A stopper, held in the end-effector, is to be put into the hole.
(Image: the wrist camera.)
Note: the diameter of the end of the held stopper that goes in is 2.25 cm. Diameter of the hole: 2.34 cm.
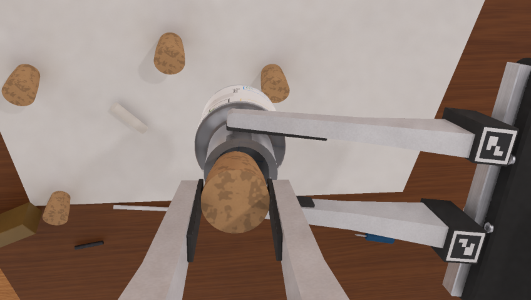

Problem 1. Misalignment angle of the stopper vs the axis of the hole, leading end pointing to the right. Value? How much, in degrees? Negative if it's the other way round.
0.0
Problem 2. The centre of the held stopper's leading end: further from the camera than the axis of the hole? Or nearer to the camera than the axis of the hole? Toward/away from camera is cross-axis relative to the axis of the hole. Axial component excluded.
nearer
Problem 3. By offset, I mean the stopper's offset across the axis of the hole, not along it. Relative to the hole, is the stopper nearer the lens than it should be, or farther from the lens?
Nearer
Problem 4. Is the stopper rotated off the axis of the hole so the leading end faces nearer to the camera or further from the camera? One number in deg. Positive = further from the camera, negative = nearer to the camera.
0.0
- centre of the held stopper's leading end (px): (235, 173)
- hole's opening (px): (240, 173)
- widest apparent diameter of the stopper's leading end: 47 px
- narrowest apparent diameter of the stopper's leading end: 43 px
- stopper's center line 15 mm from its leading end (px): (235, 187)
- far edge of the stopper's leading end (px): (235, 194)
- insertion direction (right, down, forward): [-0.06, -0.30, 0.95]
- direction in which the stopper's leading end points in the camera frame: [-0.06, -0.30, 0.95]
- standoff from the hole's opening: 0.29 cm
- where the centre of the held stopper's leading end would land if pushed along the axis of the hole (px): (235, 171)
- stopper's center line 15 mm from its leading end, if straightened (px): (235, 187)
